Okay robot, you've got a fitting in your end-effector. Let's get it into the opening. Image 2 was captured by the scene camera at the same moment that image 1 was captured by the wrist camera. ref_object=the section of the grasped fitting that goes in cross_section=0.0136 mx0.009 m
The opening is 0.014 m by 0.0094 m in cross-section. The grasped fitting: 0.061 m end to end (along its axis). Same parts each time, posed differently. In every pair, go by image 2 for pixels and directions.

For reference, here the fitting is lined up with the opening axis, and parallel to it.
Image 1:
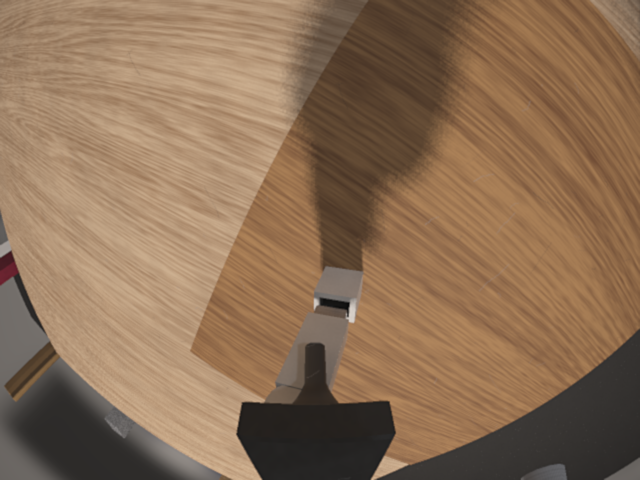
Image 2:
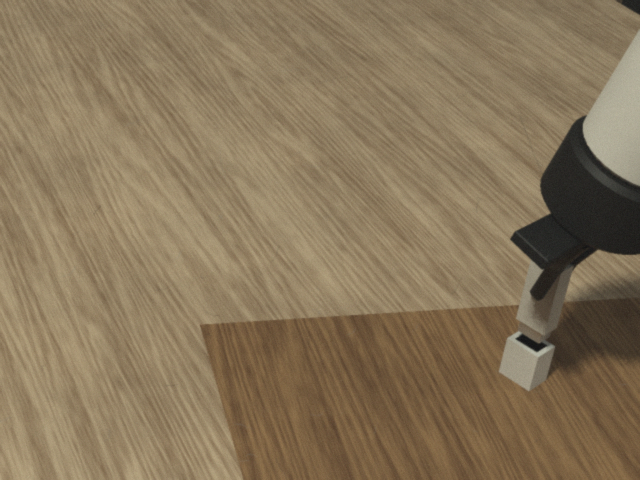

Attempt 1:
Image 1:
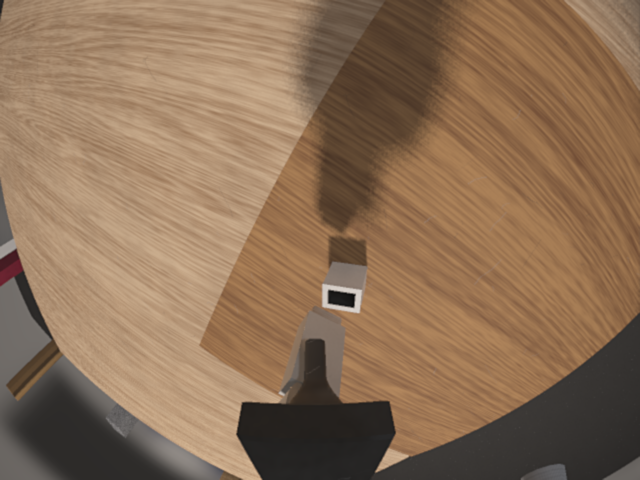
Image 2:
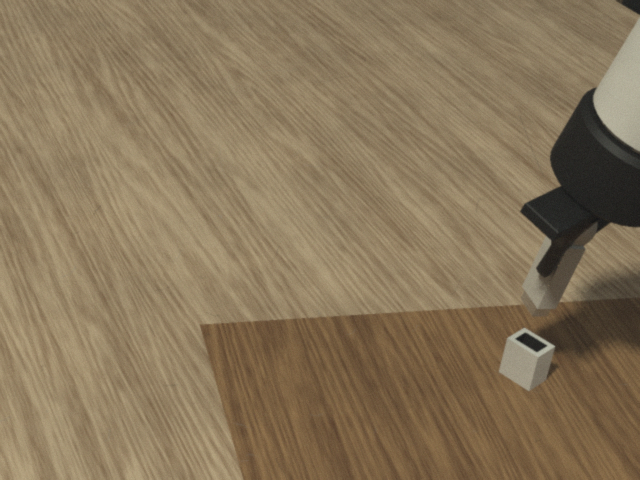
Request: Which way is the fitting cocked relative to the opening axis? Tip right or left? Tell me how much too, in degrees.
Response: left, 10 degrees
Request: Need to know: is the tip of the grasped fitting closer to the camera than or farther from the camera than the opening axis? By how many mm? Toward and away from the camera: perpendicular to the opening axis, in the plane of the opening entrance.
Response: farther, 3.7 mm
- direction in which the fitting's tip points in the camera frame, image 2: [-0.27, 0.80, 0.54]

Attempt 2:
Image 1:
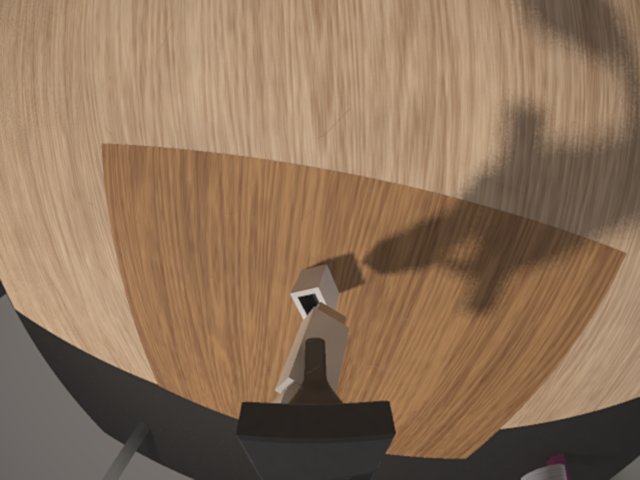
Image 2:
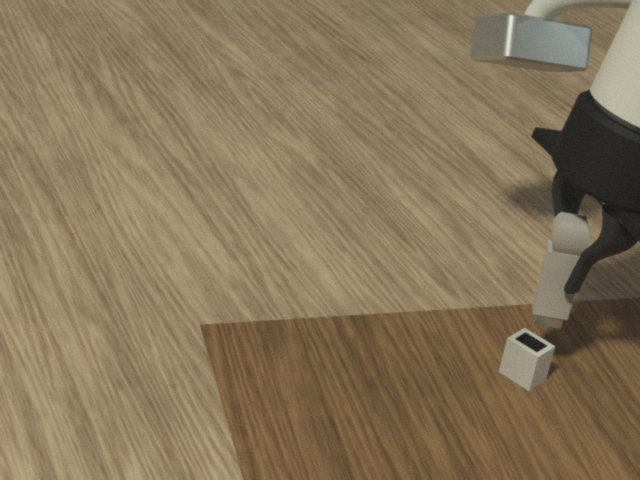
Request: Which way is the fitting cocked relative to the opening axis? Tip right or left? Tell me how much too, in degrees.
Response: 0 degrees
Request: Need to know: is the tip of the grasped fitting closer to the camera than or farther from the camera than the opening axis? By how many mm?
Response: farther, 8.6 mm
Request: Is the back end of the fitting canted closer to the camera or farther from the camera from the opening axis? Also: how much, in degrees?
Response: closer, 1 degree
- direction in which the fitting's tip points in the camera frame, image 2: [-0.11, 0.84, 0.53]
